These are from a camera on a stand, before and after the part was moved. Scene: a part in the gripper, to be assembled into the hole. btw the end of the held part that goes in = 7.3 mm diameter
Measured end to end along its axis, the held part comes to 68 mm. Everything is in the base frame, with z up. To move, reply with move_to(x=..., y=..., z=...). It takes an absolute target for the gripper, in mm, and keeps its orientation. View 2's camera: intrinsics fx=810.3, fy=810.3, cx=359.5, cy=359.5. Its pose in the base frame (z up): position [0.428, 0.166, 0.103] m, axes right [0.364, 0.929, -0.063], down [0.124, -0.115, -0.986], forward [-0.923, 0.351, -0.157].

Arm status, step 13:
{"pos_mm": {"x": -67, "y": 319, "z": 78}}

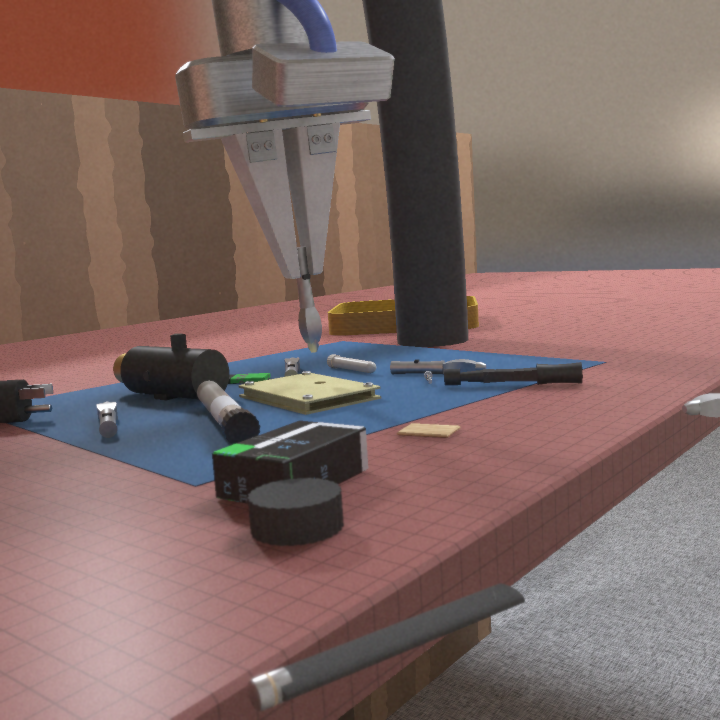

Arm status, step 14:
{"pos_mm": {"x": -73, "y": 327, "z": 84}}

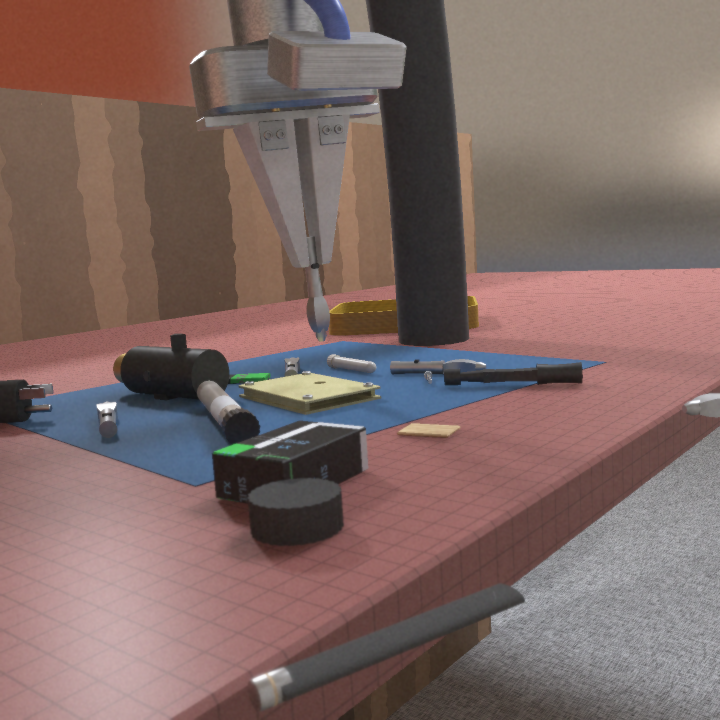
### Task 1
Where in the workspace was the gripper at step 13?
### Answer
{"x": -67, "y": 319, "z": 78}
